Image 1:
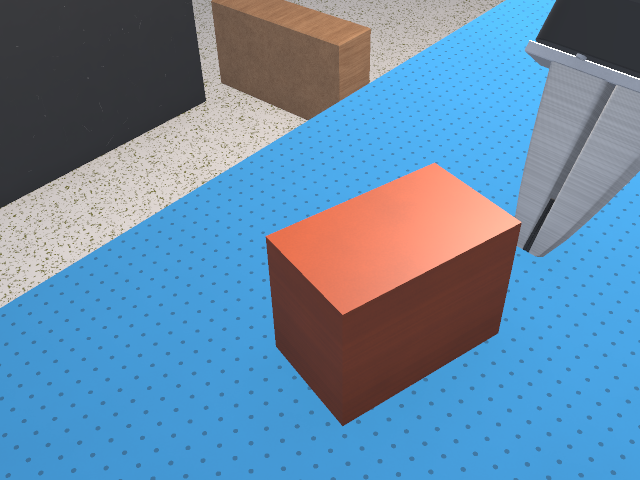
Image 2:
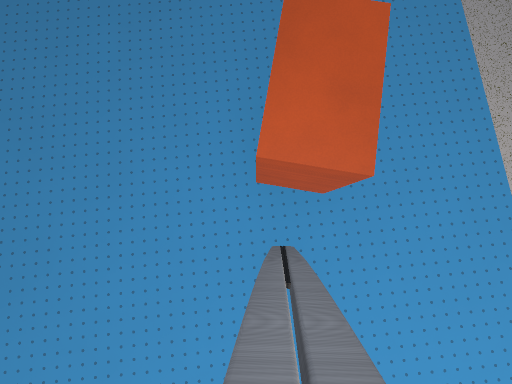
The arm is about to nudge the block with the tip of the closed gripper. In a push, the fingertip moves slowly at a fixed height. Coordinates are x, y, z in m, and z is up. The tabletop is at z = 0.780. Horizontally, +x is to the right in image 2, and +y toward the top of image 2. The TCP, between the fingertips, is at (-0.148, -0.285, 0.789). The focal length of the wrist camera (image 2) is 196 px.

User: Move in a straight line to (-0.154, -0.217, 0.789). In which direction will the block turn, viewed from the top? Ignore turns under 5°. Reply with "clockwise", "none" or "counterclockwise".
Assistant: clockwise

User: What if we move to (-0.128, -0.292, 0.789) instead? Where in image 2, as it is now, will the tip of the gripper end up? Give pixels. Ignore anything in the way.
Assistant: (311, 259)

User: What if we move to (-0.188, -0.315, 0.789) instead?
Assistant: (223, 294)

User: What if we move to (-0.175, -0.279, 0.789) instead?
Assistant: (242, 239)
